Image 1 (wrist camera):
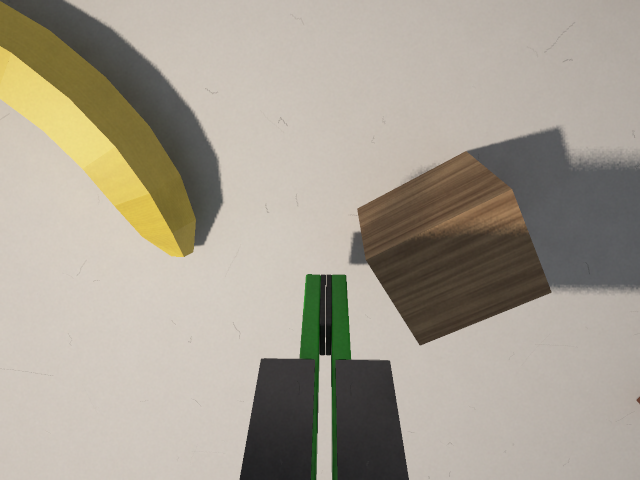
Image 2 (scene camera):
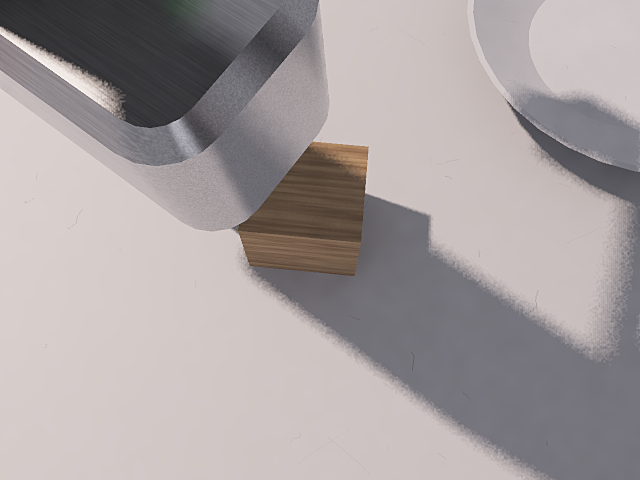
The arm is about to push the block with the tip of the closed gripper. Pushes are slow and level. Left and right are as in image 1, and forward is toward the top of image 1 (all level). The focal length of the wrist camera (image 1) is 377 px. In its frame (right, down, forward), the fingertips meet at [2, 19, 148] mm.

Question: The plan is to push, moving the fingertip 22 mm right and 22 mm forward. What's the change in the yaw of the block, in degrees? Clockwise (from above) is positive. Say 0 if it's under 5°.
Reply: 23
